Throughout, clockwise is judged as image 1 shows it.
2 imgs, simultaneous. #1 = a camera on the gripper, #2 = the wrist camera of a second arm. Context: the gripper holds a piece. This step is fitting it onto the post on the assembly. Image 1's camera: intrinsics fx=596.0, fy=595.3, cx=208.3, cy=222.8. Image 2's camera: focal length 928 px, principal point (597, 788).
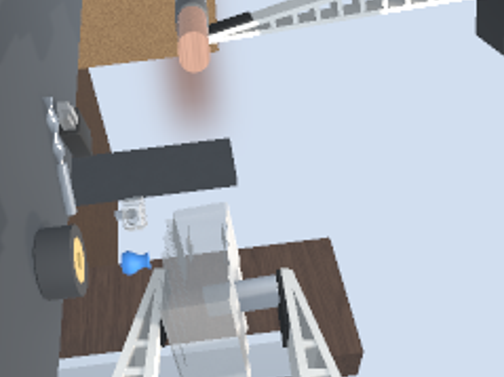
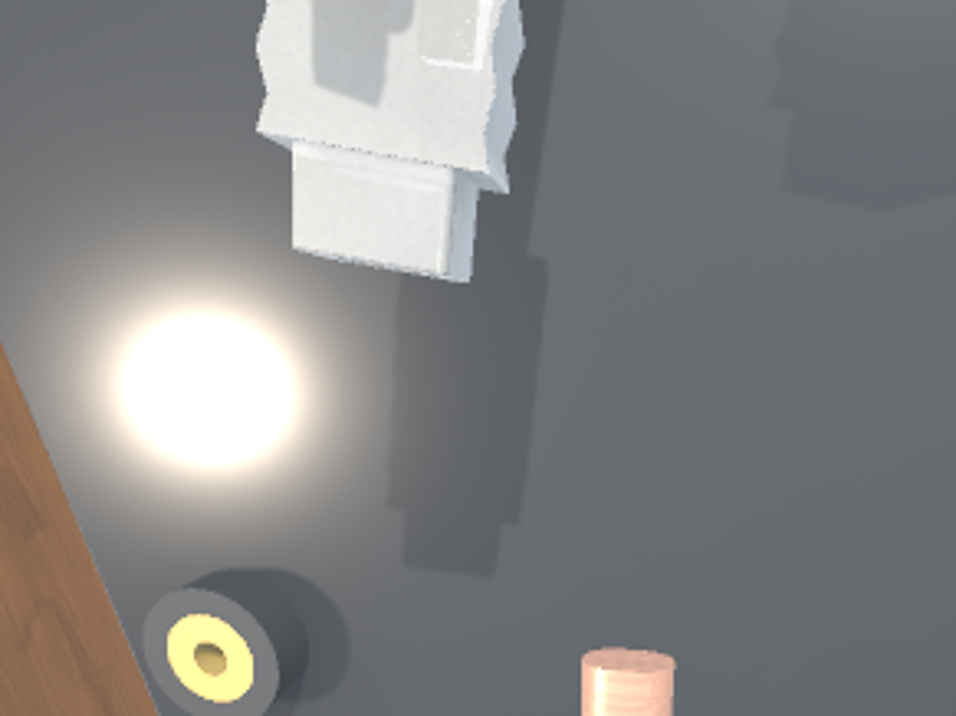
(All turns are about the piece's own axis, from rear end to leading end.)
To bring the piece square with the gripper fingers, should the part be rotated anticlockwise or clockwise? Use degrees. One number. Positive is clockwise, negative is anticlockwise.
+12
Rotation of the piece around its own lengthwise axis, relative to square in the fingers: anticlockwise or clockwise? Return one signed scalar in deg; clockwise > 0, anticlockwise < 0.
-12
